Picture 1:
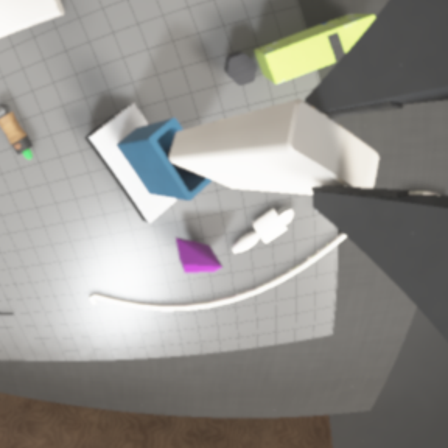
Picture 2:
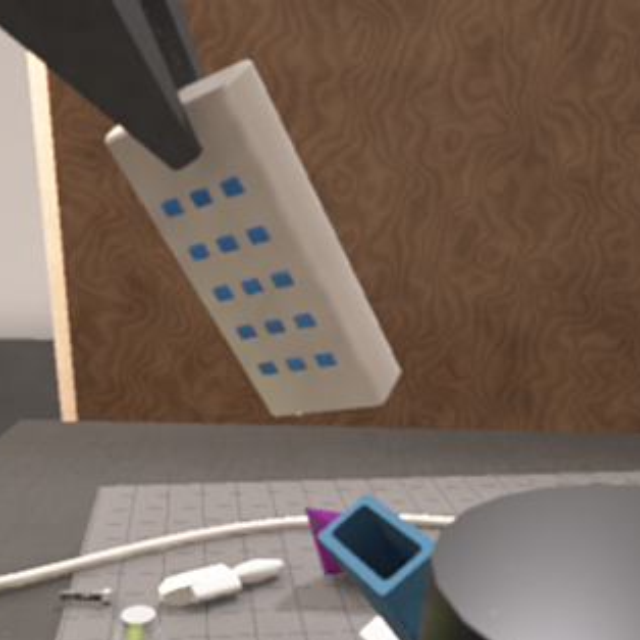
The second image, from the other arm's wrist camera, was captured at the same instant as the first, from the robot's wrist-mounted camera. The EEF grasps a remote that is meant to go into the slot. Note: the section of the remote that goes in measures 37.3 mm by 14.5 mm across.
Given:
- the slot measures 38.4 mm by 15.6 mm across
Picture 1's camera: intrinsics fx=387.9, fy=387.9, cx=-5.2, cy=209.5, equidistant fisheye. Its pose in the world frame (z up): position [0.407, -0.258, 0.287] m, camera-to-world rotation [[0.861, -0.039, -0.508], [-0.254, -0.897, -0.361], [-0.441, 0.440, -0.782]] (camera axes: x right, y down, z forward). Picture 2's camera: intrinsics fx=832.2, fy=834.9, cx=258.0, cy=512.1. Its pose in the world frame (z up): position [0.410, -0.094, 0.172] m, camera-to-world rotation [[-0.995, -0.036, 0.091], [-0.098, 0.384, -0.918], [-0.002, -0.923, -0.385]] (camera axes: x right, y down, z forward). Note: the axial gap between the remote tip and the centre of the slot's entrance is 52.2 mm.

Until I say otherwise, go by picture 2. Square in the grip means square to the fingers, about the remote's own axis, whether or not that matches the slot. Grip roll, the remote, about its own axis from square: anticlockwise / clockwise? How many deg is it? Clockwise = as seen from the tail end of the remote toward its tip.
24 degrees clockwise

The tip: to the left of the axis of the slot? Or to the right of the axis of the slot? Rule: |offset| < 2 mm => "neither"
Right

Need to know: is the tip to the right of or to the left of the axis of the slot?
Right

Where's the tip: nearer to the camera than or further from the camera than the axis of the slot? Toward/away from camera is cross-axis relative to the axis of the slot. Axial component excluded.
Nearer

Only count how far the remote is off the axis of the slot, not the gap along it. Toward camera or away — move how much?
5.5 mm away from the camera.

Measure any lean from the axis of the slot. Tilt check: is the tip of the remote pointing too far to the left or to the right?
left

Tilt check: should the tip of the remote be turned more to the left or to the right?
right

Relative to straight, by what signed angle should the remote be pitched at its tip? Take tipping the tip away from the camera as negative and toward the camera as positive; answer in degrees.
+3°

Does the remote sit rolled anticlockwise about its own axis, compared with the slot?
Yes

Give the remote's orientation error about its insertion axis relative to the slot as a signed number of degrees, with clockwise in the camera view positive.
-34°

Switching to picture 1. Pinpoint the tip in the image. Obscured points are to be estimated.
[206, 160]

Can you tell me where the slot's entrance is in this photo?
[182, 159]

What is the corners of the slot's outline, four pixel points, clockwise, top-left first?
[155, 140], [174, 125], [207, 178], [189, 193]

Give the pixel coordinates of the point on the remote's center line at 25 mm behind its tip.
[234, 158]

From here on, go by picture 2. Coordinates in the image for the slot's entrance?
[374, 540]

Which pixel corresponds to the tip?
[335, 395]

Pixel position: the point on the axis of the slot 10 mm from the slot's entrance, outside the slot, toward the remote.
[358, 519]

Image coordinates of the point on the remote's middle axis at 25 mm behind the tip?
[294, 321]

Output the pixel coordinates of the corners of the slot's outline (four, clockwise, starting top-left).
[328, 533], [363, 502], [425, 548], [385, 583]

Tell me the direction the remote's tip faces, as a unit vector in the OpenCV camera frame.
[0.47, 0.68, 0.56]

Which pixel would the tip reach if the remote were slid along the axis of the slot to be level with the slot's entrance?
[420, 522]

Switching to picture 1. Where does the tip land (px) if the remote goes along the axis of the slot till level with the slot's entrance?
[159, 161]
